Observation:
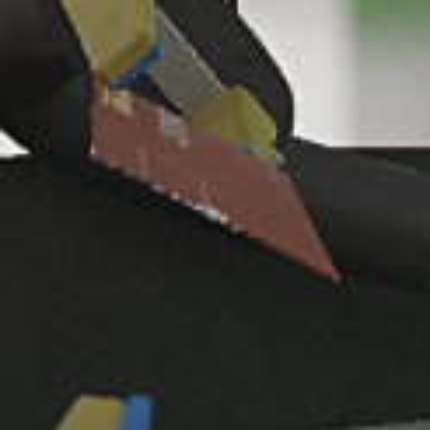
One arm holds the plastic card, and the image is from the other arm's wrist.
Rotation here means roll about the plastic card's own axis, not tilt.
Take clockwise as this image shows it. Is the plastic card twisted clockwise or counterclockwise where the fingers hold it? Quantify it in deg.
22 degrees counterclockwise
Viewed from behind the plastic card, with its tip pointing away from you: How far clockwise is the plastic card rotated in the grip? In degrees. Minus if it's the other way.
22
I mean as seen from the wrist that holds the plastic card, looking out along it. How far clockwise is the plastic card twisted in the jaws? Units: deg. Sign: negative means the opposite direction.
22
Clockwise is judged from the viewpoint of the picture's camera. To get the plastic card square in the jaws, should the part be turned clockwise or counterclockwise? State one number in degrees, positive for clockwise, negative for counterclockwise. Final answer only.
22
